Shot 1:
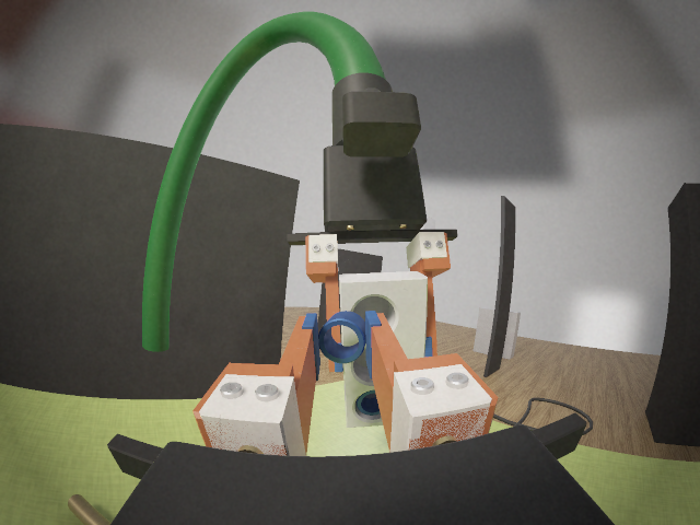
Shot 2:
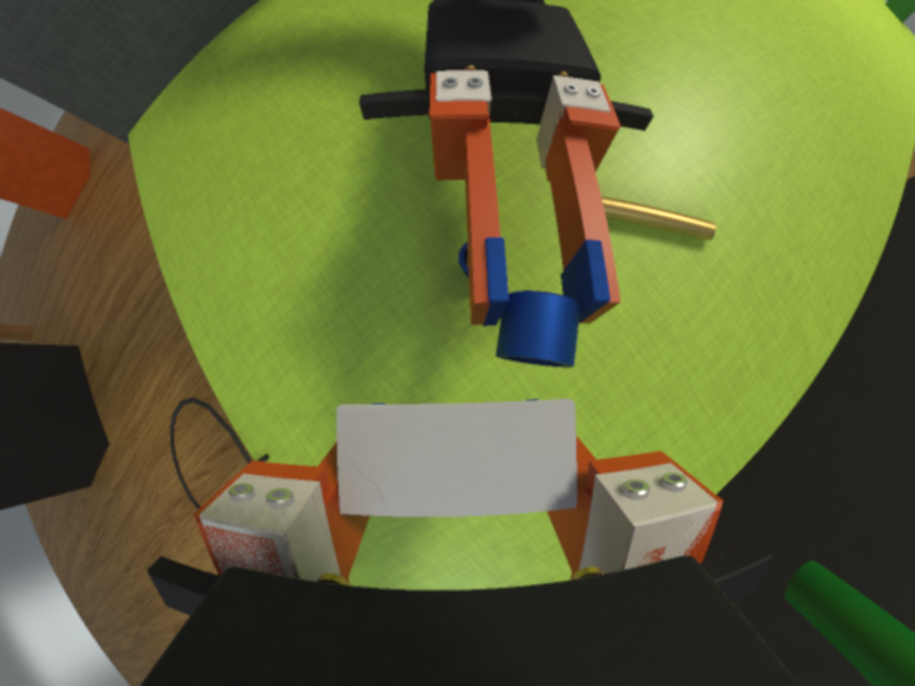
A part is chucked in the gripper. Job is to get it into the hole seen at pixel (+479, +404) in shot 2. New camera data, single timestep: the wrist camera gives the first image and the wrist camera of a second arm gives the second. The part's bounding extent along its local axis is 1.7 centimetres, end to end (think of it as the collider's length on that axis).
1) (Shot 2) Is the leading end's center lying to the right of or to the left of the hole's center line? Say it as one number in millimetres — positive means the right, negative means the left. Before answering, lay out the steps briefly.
Leading end at [534, 361], hole at [479, 404]
Gap along the axis ≈ 11.2 mm
Pushed straight in, it lands at [536, 402]
Its miss has a component of 57.1 px to the right
Scale that way ≈ 3.72 px/mm
Offset = 57.1 / 3.72 = 15.3 mm
Answer: 15.3
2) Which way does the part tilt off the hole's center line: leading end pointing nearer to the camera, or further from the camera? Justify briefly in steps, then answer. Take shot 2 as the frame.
Leading end at [534, 361]
10 mm back along its center line: [539, 326]
If it were straight, that would be at [532, 326]
The difference has a component of 0.4 px nearer to the camera
At about 0.84 px/mm, that's 0.4 / 0.84 = 0.5 mm
Its back end leans asin(0.5 / 10) = 3° that way, so its leading end points further from the camera
Answer: further
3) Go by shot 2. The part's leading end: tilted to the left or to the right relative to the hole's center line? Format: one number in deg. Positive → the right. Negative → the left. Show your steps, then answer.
Leading end at [534, 361]
10 mm back along its center line: [539, 326]
If it were straight, that would be at [532, 326]
The difference has a component of 6.5 px to the right
At about 3.5 px/mm, that's 6.5 / 3.5 = 1.9 mm
Its back end leans asin(1.9 / 10) = 11° that way, so its leading end points to the left
Answer: -11
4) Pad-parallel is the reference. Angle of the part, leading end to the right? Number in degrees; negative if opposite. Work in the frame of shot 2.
-10
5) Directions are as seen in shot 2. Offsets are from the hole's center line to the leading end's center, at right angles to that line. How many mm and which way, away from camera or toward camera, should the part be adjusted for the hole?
5.0 mm toward the camera.
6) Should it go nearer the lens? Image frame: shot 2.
Yes
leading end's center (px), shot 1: [346, 331]
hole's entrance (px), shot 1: [374, 318]
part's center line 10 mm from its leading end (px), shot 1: [343, 337]
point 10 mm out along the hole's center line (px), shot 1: [376, 324]
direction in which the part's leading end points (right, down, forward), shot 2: [-0.15, 0.98, -0.11]
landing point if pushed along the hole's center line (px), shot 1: [345, 324]
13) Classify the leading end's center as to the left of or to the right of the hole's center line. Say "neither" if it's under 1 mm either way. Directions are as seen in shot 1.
left
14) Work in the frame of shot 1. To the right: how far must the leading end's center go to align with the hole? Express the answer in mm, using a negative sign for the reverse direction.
16.1
